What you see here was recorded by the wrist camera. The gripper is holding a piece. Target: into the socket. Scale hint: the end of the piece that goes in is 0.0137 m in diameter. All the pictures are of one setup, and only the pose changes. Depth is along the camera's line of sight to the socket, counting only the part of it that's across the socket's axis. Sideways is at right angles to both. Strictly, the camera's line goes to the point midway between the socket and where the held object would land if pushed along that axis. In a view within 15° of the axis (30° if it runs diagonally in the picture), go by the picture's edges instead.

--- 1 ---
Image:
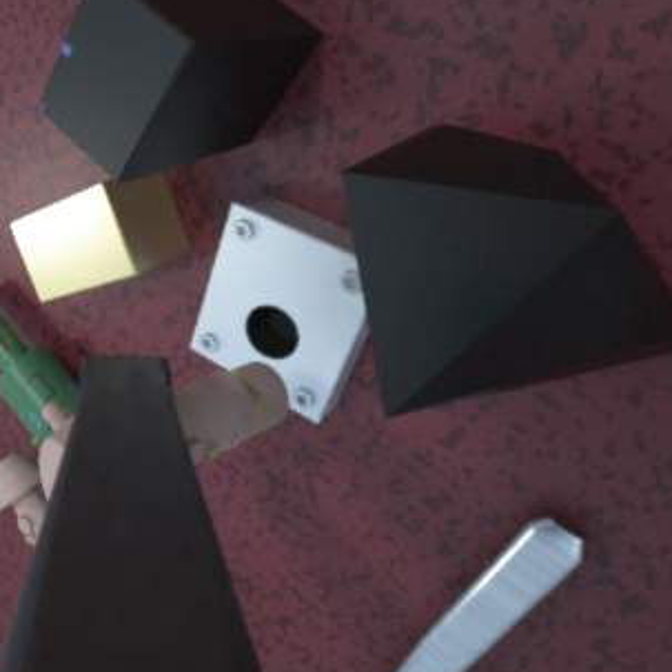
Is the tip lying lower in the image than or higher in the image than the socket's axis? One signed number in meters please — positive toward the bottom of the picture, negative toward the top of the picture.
0.0092
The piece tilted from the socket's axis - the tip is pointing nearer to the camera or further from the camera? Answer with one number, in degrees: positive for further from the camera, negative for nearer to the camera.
-10
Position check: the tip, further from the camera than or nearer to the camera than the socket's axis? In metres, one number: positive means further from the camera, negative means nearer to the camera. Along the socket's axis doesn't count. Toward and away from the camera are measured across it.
-0.0071
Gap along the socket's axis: 0.0265 m

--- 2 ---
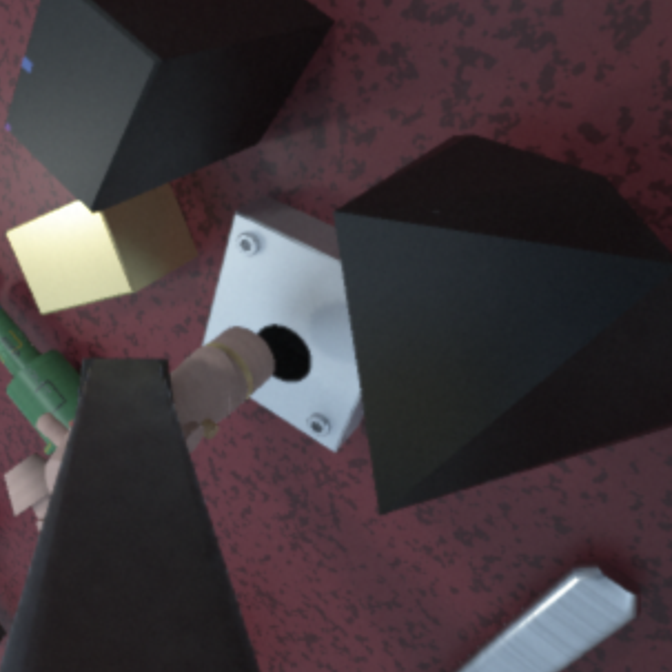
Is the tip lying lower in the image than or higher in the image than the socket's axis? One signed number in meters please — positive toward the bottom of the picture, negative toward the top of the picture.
-0.0047
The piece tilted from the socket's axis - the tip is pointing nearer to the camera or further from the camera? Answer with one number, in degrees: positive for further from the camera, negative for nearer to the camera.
-7
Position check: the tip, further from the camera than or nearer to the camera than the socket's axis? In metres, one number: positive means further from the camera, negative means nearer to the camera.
-0.0039
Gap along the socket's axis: 0.0126 m

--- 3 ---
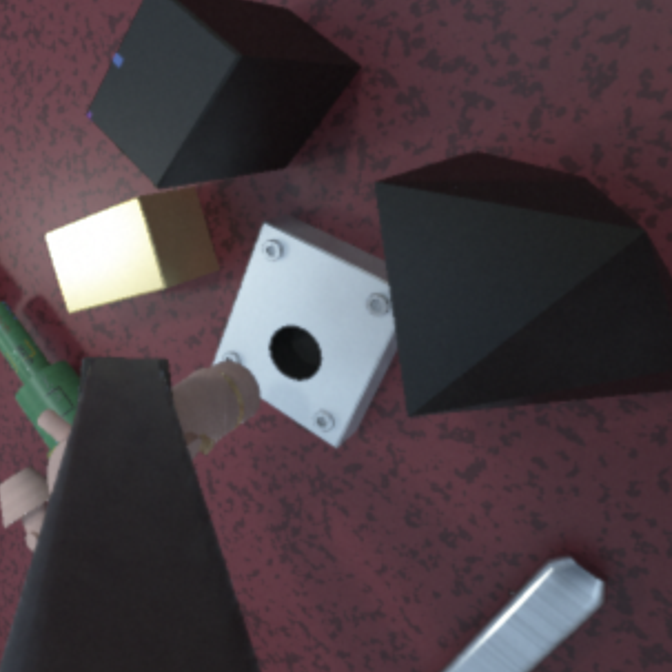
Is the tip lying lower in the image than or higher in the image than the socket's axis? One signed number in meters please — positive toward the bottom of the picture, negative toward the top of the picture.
0.0000
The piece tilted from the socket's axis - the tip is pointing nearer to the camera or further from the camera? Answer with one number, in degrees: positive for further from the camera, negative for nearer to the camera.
0
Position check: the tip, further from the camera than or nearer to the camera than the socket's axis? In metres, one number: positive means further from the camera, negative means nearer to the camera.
0.0000
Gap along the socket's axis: 0.0288 m

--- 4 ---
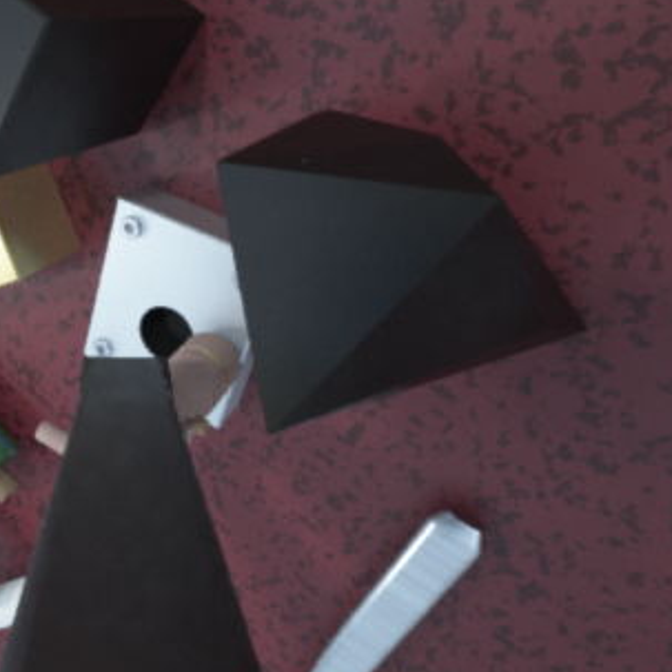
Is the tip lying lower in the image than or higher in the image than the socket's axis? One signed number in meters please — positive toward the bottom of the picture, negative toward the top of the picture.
0.0113
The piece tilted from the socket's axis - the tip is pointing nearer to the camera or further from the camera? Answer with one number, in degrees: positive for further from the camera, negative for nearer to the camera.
-2
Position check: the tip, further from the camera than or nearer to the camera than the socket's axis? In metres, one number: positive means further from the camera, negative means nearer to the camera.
-0.0070
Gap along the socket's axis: 0.0021 m

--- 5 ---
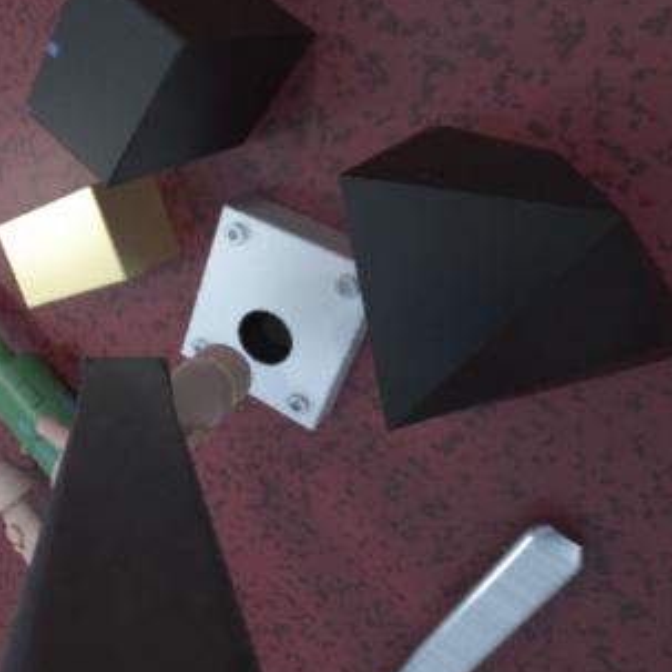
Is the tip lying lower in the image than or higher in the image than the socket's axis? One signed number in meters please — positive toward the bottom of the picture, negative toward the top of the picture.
0.0000
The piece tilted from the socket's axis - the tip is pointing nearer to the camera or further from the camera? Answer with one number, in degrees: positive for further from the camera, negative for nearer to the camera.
0
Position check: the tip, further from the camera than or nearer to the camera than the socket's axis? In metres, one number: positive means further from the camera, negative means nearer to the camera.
0.0001
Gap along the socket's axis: 0.0198 m
